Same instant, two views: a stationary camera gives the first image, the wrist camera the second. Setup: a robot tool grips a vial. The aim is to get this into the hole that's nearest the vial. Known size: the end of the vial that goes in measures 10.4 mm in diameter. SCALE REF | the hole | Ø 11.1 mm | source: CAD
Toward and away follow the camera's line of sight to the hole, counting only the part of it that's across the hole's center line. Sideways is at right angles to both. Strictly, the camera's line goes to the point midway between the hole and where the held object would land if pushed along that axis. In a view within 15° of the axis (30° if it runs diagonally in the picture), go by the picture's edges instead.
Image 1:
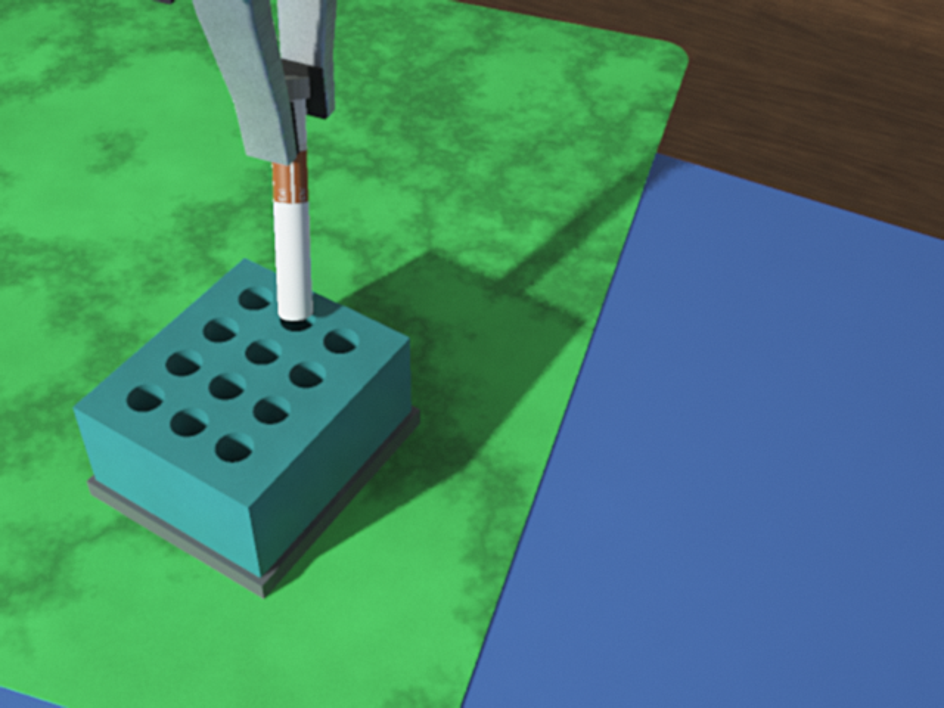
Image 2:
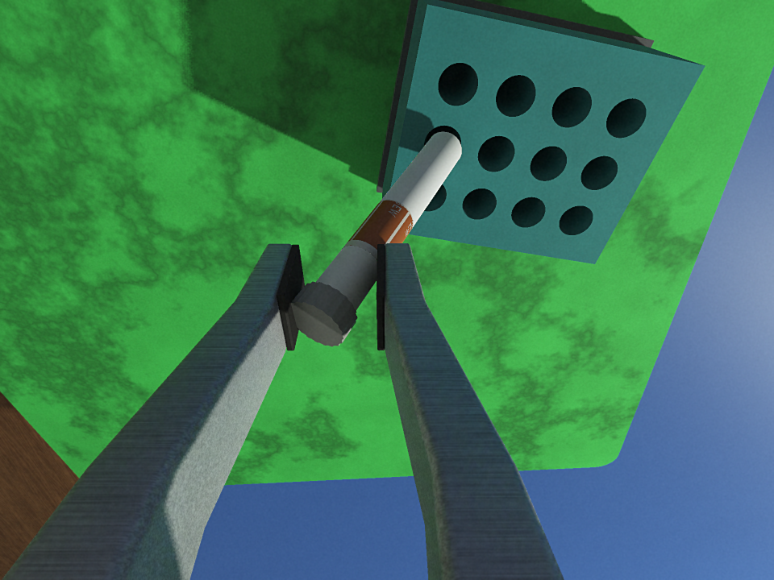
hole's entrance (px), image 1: (297, 319)
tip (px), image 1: (295, 315)
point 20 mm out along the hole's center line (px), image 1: (292, 272)
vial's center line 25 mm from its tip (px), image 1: (292, 236)
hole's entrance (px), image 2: (442, 144)
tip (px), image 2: (446, 146)
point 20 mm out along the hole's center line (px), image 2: (450, 169)
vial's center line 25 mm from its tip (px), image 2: (411, 193)
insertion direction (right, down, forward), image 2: [0.00, -0.60, 0.80]
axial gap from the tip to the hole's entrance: 2.4 mm
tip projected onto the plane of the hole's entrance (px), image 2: (445, 144)
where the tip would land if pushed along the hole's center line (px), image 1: (296, 321)

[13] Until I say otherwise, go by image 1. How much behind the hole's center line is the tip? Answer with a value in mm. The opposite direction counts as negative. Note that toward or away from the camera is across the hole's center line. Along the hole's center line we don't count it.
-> -0.7

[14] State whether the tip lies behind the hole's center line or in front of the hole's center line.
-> in front

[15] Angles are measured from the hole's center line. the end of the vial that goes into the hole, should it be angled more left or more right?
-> right

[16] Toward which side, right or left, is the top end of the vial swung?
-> right

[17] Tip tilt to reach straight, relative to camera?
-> 28.6° away from the camera.
